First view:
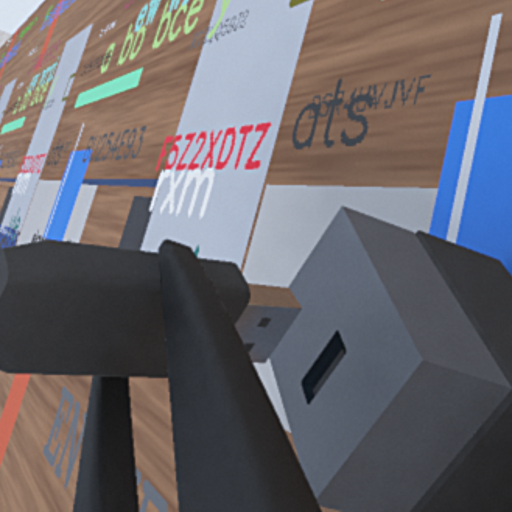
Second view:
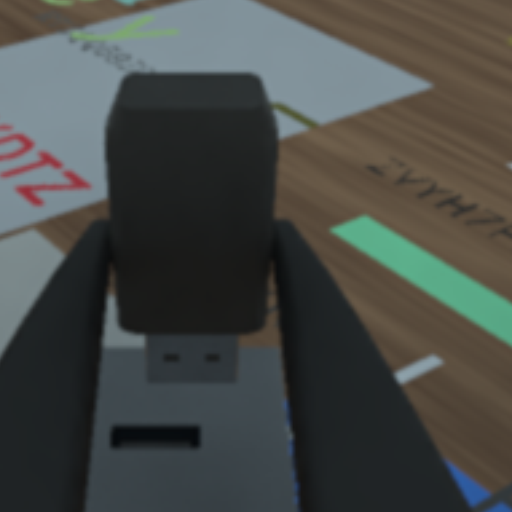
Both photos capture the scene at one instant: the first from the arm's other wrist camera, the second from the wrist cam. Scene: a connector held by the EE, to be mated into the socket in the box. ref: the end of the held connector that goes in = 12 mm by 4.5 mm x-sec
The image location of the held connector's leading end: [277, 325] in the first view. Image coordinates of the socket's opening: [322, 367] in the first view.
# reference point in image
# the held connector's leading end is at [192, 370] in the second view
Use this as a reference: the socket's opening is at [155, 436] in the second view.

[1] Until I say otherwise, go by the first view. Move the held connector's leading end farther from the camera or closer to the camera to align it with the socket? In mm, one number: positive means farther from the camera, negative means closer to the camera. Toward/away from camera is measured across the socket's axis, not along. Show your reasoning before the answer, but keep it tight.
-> The first view: tip at [277, 325], socket at [322, 367]
The second view: tip at [192, 370], socket at [155, 436]
Let g be the gap along the axis, d the offset away from the first view's camera, and s the offset downward in the first view
s ≈ -4.1 mm
In the first view it looks 7.9 mm out along the axis: 0.84 g + 0.54 d + 0.01 s = 7.9
In the second view it looks 5.1 mm across the axis (right is positive): -0.59 d - 0.81 s = 5.1
Solving: g = 11.4 mm, d = -3.0 mm
Answer: 3.0

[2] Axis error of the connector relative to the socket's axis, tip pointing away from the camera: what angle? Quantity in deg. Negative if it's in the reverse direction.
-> 12
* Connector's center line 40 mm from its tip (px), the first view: [45, 307]
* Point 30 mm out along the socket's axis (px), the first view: [157, 317]
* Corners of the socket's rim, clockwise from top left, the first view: [337, 328], [347, 351], [308, 406], [300, 382]
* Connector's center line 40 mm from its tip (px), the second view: [191, 150]
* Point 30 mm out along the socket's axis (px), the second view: [151, 252]
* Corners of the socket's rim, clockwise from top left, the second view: [111, 425], [200, 424], [200, 448], [109, 448]
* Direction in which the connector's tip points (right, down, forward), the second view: [0.00, 0.69, 0.73]
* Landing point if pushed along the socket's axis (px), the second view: [192, 435]
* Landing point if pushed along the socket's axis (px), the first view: [338, 344]

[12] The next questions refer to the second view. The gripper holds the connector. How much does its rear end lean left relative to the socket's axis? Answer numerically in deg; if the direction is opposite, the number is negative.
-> 0

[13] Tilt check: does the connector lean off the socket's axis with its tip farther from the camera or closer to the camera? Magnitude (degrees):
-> Farther, 16°

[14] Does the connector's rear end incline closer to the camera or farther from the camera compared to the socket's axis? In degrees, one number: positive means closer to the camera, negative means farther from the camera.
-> 16
